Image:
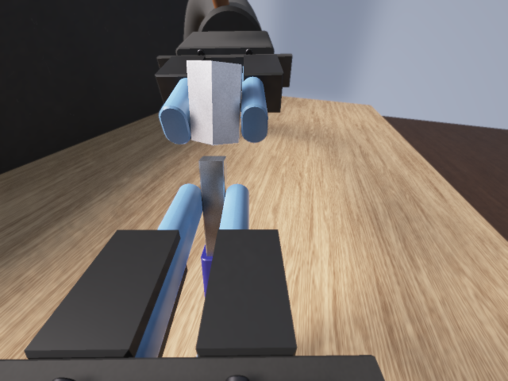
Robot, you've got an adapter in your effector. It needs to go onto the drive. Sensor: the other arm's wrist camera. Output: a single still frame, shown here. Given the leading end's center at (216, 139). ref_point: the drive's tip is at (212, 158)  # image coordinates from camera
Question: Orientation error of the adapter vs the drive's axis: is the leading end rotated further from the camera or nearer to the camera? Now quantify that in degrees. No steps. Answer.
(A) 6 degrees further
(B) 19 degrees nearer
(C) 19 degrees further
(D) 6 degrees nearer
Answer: A

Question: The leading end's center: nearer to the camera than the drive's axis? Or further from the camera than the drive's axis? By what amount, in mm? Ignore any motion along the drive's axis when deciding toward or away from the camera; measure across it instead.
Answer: Unclear from this view: probably between 1.0 mm nearer and 9.0 mm further. I'd look again from closer, or from another side.

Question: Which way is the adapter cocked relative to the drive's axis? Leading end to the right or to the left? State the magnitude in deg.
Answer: left, 2 degrees

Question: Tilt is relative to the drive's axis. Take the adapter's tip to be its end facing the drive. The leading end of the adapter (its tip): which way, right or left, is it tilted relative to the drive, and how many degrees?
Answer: Left, 2°
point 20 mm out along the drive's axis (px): (210, 118)
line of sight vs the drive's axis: 78 degrees
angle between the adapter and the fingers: 72 degrees
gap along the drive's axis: 9.5 mm
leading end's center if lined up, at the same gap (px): (211, 140)
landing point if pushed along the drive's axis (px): (217, 156)
